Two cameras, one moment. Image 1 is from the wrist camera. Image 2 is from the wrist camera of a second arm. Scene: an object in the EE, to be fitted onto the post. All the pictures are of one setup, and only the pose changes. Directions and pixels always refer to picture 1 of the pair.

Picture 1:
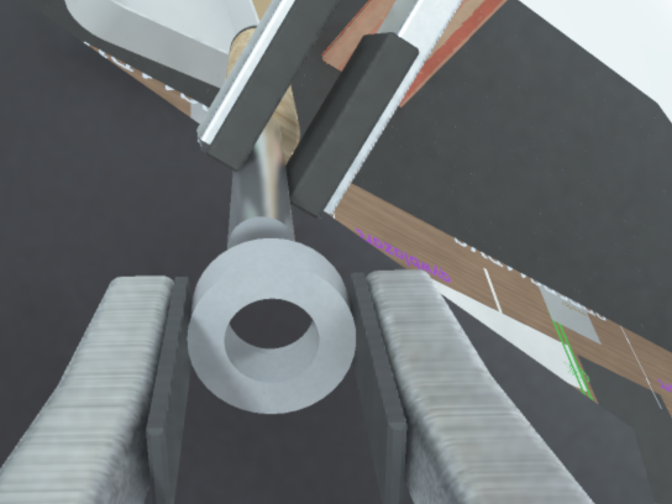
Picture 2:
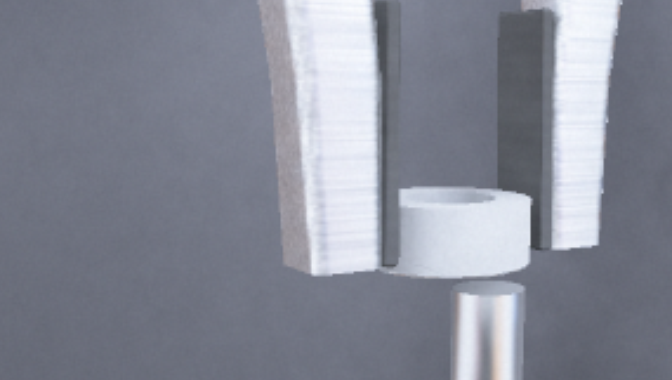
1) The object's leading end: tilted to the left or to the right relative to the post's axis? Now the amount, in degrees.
0°
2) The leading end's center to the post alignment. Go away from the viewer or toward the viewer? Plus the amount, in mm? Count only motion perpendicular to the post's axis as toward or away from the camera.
toward, 8.2 mm
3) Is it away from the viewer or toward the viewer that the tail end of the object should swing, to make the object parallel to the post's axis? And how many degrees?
0°
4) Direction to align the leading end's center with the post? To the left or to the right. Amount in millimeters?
left, 0.9 mm
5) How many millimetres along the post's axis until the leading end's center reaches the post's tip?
2.0 mm

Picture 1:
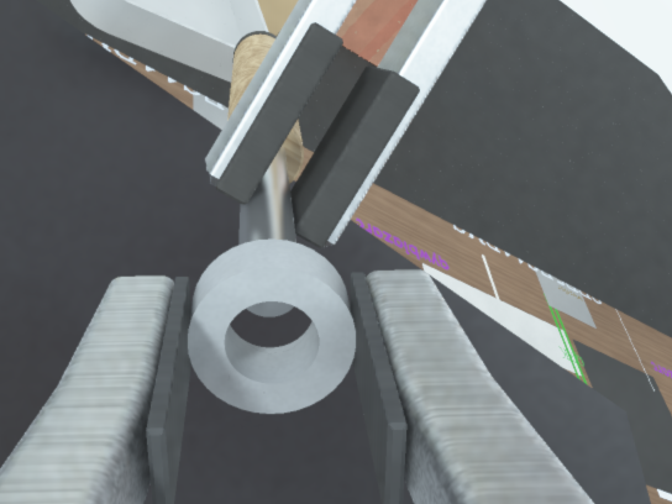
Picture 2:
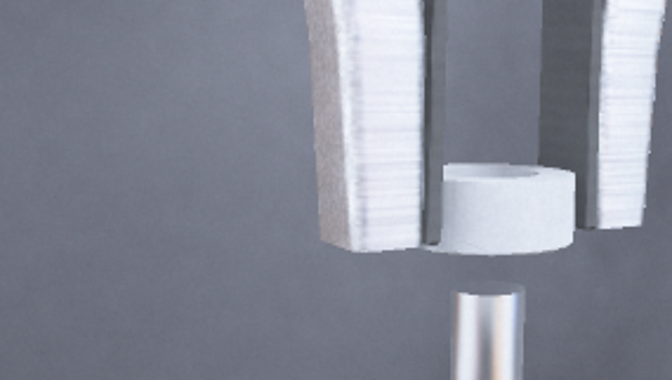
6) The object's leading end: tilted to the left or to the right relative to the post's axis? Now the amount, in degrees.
0°
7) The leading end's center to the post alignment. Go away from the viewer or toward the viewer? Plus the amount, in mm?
0.0 mm
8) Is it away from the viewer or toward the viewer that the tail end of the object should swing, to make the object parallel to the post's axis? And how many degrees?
0°
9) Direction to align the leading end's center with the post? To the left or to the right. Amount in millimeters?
0.0 mm
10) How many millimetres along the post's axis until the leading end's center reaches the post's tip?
6.1 mm

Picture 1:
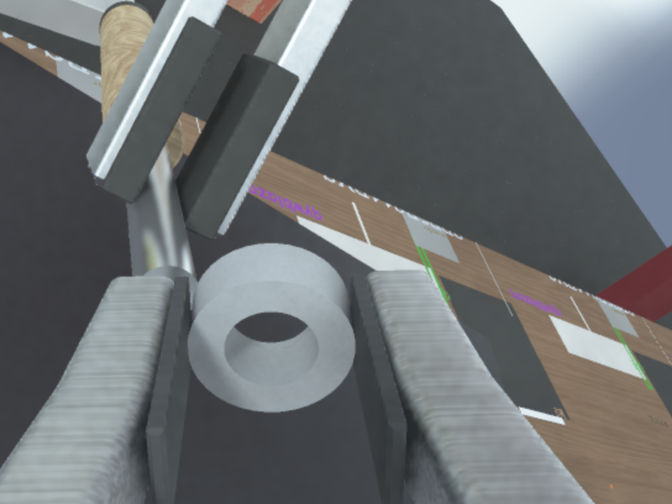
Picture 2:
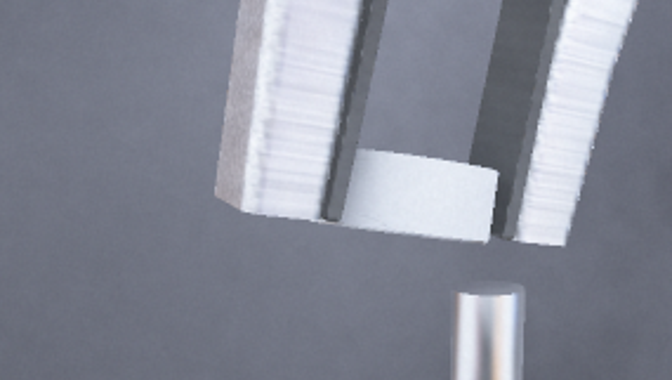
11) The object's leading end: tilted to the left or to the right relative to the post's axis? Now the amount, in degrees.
right, 11°
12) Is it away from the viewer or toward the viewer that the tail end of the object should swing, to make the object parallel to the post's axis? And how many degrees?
toward, 2°
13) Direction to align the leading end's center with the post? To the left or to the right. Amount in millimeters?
left, 13.5 mm
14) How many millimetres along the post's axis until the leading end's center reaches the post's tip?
8.3 mm

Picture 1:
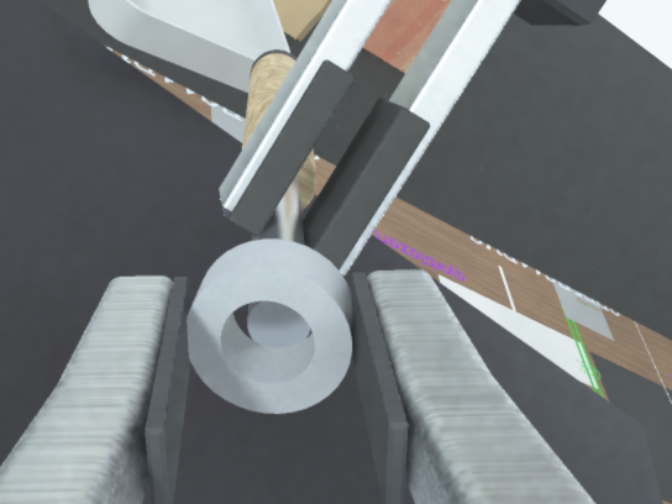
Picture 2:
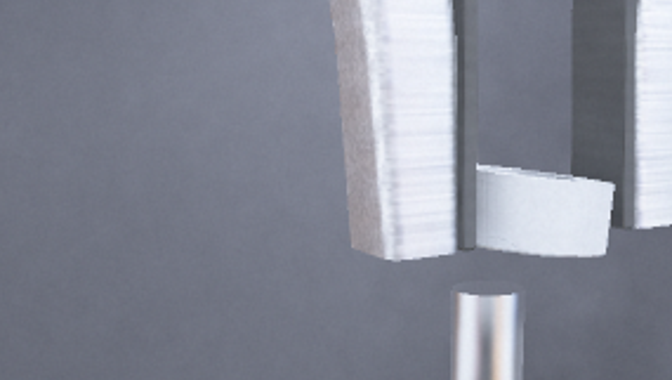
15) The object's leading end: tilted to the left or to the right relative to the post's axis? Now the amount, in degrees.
right, 7°
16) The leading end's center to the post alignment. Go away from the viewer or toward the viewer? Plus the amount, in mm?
away, 6.2 mm
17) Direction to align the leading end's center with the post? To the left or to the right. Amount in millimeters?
right, 0.5 mm
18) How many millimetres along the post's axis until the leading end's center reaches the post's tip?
6.6 mm
